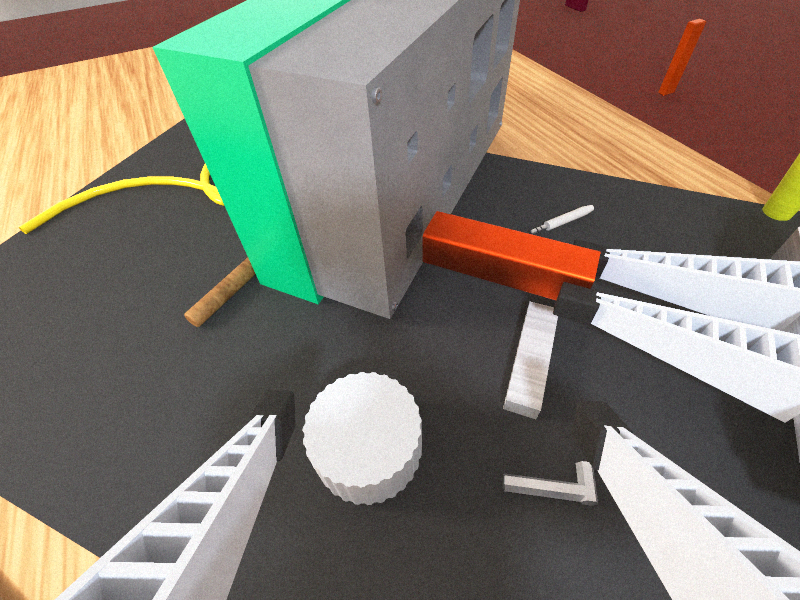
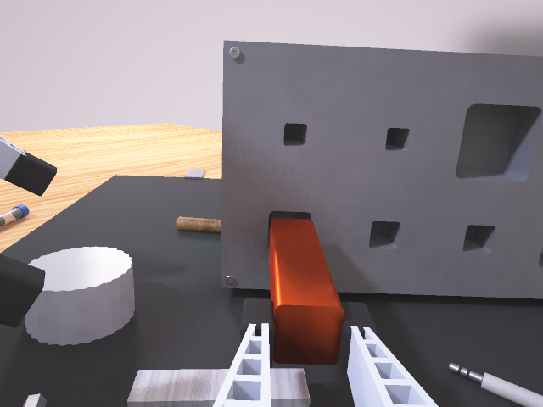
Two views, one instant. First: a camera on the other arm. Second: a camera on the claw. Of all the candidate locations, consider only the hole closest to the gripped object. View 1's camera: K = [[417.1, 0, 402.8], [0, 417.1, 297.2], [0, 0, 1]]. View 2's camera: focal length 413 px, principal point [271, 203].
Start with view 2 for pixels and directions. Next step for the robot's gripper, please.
It's lined up and straight, so slide it straight in.
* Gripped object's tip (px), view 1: [430, 236]
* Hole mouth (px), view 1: [414, 232]
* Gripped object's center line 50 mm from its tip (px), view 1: [520, 260]
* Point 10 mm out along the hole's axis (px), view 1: [431, 237]
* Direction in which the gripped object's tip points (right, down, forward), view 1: [-0.91, -0.29, 0.29]
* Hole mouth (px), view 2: [289, 231]
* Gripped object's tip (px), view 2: [290, 238]
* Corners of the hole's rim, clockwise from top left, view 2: [269, 210], [311, 212], [308, 252], [267, 250]
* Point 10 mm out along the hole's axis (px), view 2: [290, 238]
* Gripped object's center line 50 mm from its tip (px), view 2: [298, 283]
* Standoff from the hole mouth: 9 mm
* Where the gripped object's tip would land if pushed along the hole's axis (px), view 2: [289, 232]
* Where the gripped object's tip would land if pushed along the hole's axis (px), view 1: [414, 232]
